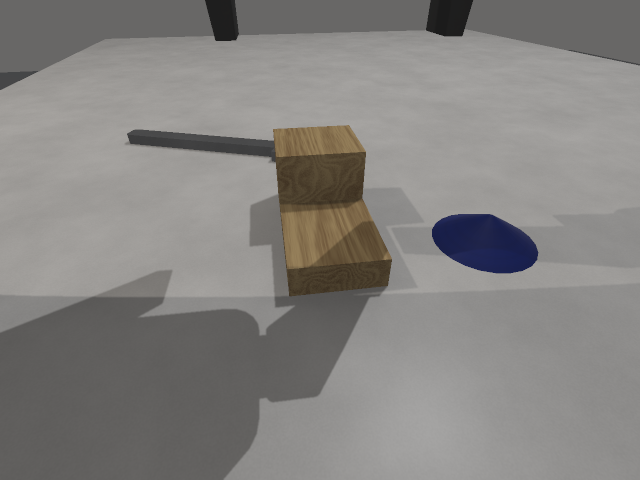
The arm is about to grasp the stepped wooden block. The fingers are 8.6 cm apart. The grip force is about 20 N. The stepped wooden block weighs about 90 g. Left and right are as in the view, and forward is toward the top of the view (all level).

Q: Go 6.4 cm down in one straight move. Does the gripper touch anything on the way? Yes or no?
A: No
